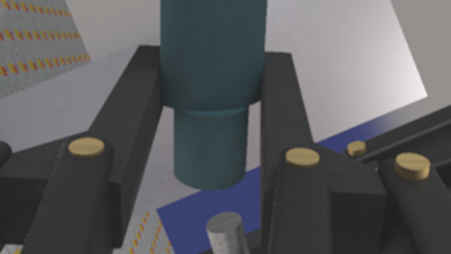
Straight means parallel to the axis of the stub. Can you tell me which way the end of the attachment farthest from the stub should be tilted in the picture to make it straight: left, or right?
Left
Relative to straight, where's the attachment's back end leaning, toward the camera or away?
It's leaning toward the camera.
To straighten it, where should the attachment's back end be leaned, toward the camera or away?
It should be leaned away from the camera.
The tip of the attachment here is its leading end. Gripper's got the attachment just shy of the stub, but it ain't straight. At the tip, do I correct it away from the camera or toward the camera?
Toward
